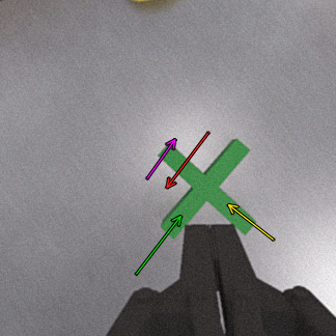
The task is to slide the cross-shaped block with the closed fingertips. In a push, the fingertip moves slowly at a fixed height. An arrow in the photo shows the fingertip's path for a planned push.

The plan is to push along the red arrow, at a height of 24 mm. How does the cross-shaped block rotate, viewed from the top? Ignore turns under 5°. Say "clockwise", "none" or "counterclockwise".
counterclockwise
